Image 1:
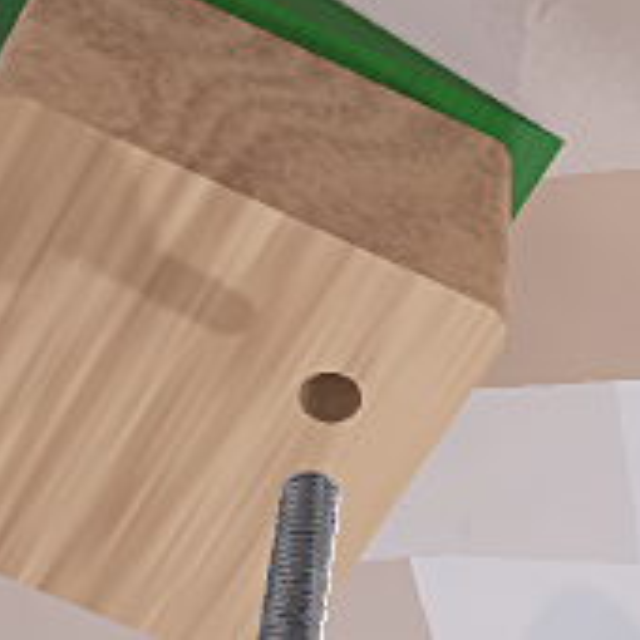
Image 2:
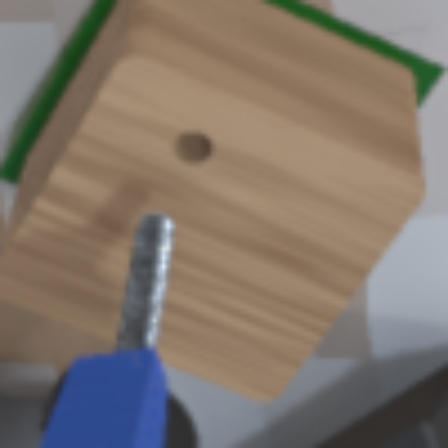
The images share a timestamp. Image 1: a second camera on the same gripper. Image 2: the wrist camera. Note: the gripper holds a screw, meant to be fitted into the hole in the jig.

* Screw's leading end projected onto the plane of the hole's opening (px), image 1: (329, 366)
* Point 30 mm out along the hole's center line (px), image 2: (161, 379)
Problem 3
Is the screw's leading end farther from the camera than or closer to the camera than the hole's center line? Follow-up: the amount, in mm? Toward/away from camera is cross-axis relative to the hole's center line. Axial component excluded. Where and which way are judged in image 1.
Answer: Closer, 2.8 mm
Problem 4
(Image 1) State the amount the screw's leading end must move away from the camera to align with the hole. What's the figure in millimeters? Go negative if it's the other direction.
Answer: 2.8
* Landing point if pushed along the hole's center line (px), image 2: (168, 147)
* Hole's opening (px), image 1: (330, 397)
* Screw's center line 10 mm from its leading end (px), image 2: (143, 304)
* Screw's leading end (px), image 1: (310, 492)
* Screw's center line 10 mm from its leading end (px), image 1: (292, 617)
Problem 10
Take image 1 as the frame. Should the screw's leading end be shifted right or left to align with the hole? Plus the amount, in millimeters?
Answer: Right, 0.4 mm
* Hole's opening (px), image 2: (193, 147)
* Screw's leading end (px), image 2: (155, 226)
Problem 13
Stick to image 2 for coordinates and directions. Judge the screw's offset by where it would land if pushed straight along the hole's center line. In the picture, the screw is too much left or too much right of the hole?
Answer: Too much left
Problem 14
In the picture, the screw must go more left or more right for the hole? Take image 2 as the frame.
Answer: More right
